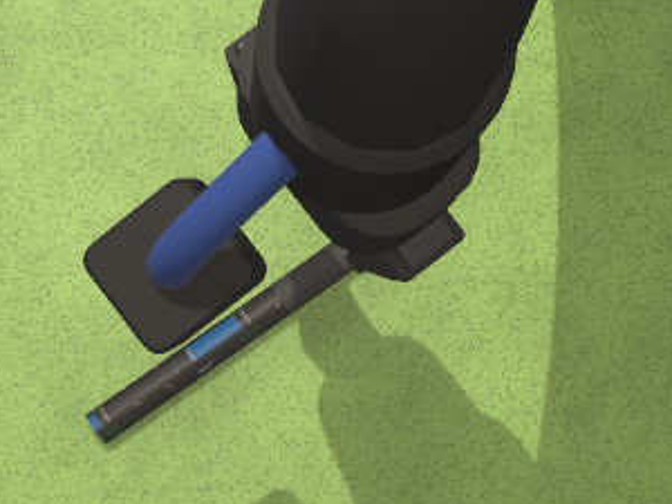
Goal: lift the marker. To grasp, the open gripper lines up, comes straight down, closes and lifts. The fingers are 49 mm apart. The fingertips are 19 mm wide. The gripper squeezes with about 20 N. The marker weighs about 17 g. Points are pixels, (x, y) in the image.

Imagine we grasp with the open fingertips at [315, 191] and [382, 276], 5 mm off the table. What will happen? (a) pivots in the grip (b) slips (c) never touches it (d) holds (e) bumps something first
d
